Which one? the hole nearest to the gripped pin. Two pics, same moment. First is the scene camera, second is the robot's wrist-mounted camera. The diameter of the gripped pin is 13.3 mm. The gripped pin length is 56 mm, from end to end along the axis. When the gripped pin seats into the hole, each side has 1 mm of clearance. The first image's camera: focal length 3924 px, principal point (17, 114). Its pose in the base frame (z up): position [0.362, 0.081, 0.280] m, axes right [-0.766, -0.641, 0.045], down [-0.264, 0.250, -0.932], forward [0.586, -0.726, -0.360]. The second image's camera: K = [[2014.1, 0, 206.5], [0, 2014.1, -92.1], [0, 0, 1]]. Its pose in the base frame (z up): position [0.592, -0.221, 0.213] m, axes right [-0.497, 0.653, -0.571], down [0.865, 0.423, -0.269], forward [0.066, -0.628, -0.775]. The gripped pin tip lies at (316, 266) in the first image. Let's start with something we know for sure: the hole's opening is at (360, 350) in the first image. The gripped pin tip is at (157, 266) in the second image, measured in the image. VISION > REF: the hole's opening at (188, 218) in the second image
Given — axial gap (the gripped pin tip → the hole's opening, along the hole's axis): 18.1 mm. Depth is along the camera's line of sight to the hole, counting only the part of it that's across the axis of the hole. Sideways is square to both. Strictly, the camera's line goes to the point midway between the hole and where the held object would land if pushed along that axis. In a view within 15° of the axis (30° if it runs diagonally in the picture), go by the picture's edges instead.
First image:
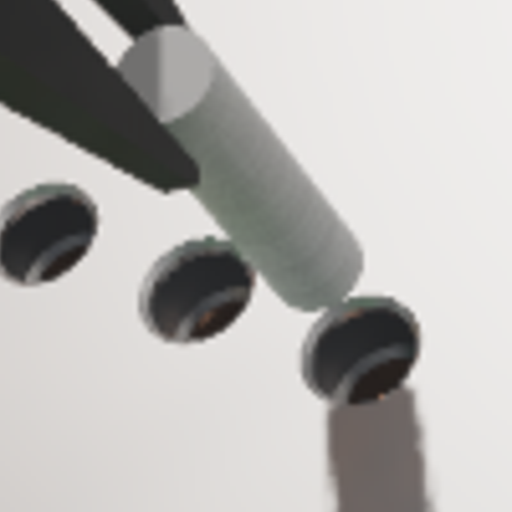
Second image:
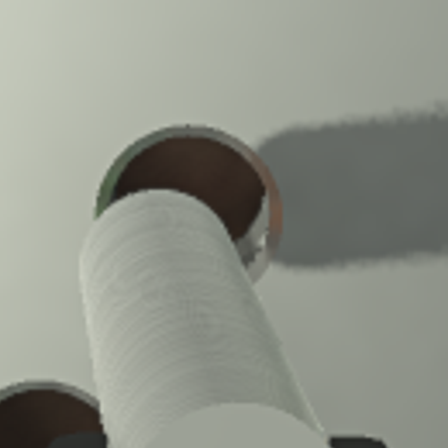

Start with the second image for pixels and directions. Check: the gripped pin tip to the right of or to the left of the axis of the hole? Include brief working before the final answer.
Tip at (157, 266), hole at (188, 218)
Gap along the axis ≈ 18.1 mm
Pushed straight in, it lands at (163, 218)
Its miss has a component of 25.4 px left
Scale that way ≈ 10.64 px/mm
Offset = 25.4 / 10.64 = 2.4 mm
=> Left

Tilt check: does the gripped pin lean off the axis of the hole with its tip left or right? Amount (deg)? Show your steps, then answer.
Tip at (157, 266)
30 mm back along its center line: (190, 375)
If it were straight, that would be at (142, 373)
The difference has a component of 47.9 px right
At about 14.25 px/mm, that's 47.9 / 14.25 = 3.4 mm
Its back end leans asin(3.4 / 30) = 7° that way, so its tip points left
=> Left, 7°

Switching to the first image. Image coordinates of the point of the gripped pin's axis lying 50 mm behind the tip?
(181, 97)

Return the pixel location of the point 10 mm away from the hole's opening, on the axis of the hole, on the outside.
(336, 313)

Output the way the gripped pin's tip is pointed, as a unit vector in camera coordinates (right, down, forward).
[0.39, 0.45, 0.80]

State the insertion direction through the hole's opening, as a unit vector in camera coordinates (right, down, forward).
[0.38, 0.54, 0.75]

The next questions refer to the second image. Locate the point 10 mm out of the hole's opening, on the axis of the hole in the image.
(186, 243)

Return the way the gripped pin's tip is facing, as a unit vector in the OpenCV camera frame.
[-0.10, -0.08, 0.99]

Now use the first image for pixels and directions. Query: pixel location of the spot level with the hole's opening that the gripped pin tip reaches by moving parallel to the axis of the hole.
(360, 335)
